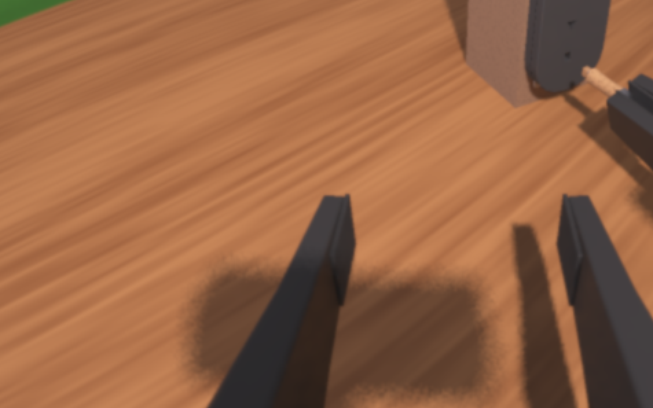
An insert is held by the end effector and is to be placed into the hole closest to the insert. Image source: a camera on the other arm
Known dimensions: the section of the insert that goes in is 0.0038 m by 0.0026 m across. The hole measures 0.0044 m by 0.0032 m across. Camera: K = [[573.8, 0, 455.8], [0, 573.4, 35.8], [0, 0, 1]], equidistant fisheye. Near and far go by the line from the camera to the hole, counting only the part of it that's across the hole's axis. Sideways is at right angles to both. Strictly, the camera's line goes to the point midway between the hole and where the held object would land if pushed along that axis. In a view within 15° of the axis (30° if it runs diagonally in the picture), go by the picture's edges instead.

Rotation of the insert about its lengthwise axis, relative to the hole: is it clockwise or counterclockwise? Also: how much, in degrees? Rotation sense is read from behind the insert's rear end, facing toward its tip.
Unclear from this view: probably between 51 deg clockwise and 6 deg counterclockwise. A closer look or another angle would help.

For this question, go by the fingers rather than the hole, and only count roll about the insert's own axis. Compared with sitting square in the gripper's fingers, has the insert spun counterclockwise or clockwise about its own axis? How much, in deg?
Can't tell exactly from this view: somewhere between 68 deg clockwise and 11 deg clockwise. I'd look again from closer, or from another side.

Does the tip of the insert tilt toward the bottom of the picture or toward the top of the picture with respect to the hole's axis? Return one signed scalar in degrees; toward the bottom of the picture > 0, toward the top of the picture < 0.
0

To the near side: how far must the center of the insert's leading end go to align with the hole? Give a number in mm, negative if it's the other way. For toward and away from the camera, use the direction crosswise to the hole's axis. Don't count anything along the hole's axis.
-0.9
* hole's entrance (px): [567, 56]
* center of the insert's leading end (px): [584, 70]
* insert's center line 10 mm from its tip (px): [600, 82]
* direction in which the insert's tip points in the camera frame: [-0.49, -0.42, 0.76]
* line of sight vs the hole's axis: 51 deg
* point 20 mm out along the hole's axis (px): [597, 78]
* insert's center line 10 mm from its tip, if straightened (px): [600, 82]
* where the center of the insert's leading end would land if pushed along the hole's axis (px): [565, 57]
